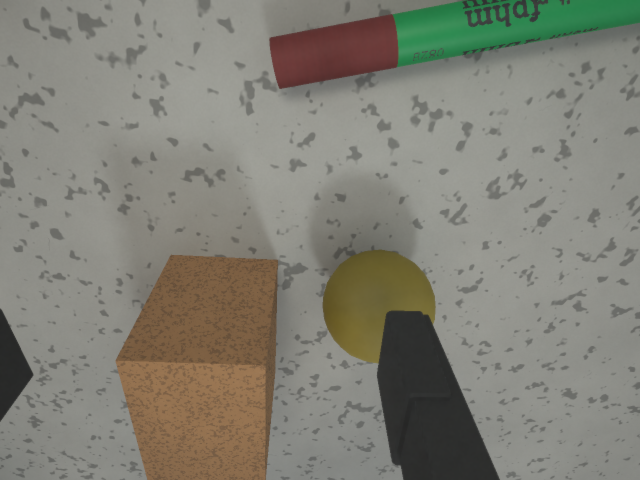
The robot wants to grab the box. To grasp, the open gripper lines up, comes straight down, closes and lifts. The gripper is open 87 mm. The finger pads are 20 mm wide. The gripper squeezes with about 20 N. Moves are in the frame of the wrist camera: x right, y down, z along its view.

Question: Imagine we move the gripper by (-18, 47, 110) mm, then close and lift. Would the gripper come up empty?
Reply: No.
